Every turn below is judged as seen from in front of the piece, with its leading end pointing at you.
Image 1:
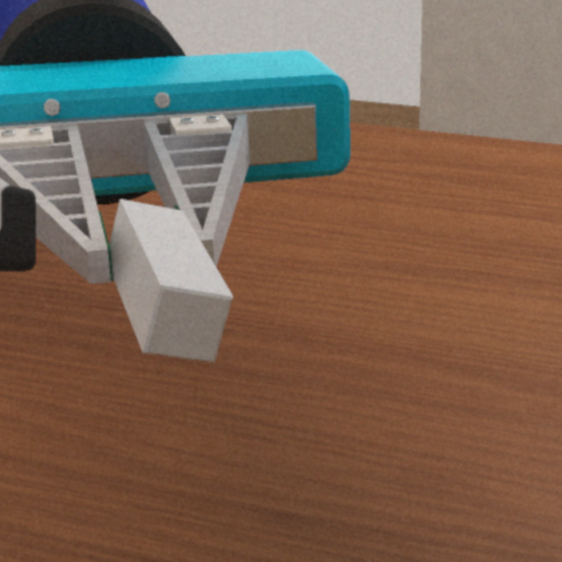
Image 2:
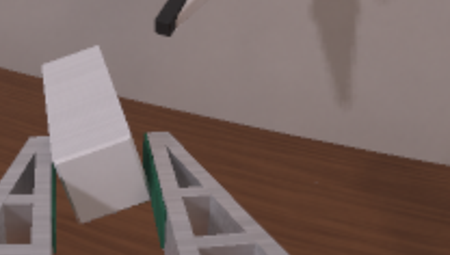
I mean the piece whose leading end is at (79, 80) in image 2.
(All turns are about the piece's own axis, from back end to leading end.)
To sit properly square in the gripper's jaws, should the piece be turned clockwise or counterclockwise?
counterclockwise
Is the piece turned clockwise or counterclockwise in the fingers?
clockwise
